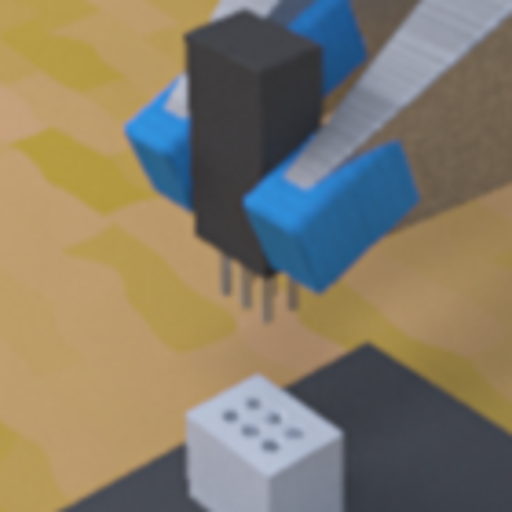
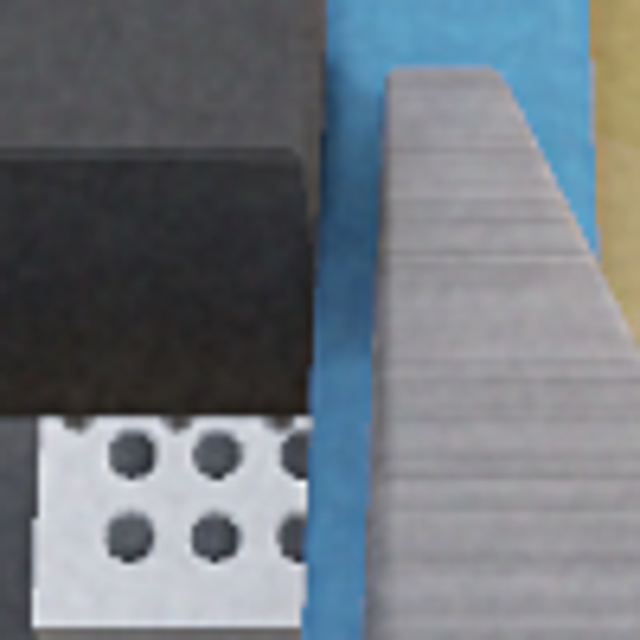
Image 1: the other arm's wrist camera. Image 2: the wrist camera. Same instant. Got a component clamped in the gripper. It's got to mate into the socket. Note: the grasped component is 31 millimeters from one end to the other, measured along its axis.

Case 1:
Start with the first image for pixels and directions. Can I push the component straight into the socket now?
Yes. It's lined up and straight, so guide it straight in.
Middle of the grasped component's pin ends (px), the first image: [259, 299]
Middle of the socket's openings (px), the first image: [263, 423]
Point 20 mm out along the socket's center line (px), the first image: [260, 279]
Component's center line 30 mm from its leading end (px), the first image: [252, 47]
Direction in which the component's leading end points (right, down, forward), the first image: [0.06, 0.81, 0.59]
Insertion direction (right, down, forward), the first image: [0.06, 0.80, 0.59]
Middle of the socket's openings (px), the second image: [215, 495]
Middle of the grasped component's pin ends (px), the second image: [179, 367]
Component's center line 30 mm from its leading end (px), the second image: [86, 30]
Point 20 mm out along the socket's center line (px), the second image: [171, 348]
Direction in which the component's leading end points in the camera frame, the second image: [-0.01, 0.32, 0.95]
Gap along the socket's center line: 17.4 mm
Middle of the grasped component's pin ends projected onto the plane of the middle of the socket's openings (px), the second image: [216, 492]
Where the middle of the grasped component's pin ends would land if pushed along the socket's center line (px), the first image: [262, 423]
